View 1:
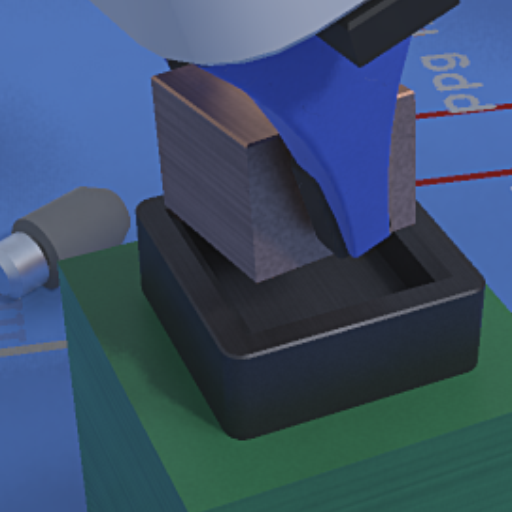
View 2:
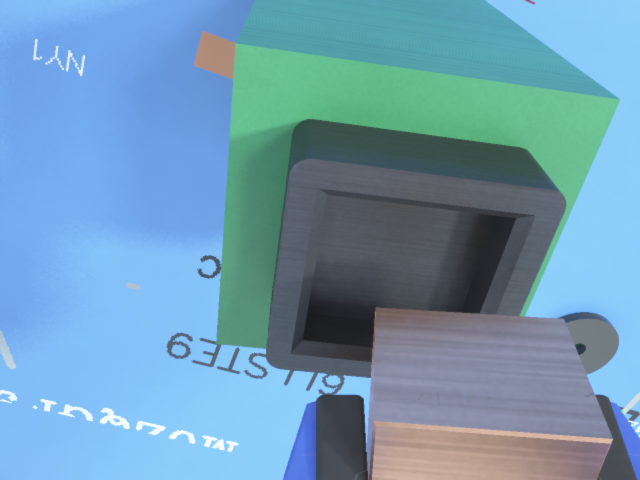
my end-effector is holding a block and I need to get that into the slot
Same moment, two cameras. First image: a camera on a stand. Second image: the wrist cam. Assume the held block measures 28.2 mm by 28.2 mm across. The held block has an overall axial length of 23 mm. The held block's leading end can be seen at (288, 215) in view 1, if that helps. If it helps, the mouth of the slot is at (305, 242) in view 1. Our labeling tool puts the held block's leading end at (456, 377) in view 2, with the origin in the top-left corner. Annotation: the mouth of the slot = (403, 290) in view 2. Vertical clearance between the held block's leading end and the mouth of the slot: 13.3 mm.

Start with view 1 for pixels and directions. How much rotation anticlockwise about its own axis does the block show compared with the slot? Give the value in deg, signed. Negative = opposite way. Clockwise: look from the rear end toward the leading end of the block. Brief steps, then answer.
Across its leading end, its midline runs from (208, 243) to (363, 188)
Matched to the slot, that would run from (202, 237) to (370, 193)
So it's rolled about 8° anticlockwise
Answer: 8

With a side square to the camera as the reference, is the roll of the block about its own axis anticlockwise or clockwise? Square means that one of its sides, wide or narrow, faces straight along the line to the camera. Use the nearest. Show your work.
Across its leading end, its midline runs from (208, 243) to (363, 188)
Square to the camera, that would run from (196, 220) to (379, 210)
So it's rolled about 30° anticlockwise
Answer: anticlockwise

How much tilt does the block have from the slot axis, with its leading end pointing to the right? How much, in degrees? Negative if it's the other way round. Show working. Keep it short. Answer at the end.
Leading end at (288, 215)
10 mm back along its center line: (284, 158)
If it were straight, that would be at (288, 161)
The difference has a component of 3.3 px to the left
At about 6.63 px/mm, that's 3.3 / 6.63 = 0.5 mm
Its rear end leans asin(0.5 / 10) = 3° that way, so its leading end points to the right
Answer: 3

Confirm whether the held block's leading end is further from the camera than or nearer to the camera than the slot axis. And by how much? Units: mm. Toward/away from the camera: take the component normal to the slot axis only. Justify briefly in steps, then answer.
View 1: leading end at (288, 215), slot at (305, 242)
View 2: leading end at (456, 377), slot at (403, 290)
Let g be the gap along the axis, d the offset away from view 1's camera, and s the offset to the right in view 1
s ≈ -2.7 mm
In view 1 it looks 4.1 mm out along the axis: 0.8 g + 0.6 d = 4.1
In view 2 it looks 15.9 mm out along the axis: 0.62 g - 0.57 d - 0.54 s = 15.9
Solving: g = 13.3 mm, d = -10.9 mm
Answer: nearer, 10.9 mm

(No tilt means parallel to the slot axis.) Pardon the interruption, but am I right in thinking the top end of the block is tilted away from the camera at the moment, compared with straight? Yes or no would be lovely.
Yes

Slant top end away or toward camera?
toward
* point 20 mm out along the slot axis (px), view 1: (305, 141)
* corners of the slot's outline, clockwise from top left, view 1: (180, 213), (351, 170), (436, 272), (252, 324)
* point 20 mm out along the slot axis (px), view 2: (421, 373)
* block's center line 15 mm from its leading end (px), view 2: (467, 454)
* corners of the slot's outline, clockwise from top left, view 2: (328, 200), (520, 224), (465, 363), (302, 347)
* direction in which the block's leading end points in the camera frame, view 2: [0.10, -0.53, 0.84]
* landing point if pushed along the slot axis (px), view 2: (441, 324)
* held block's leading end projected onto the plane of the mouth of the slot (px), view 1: (288, 282)

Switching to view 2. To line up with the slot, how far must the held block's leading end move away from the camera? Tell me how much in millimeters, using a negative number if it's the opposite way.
-9.9

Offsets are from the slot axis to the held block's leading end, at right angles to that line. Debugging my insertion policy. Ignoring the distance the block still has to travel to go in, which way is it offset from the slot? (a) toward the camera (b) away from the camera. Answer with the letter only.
b
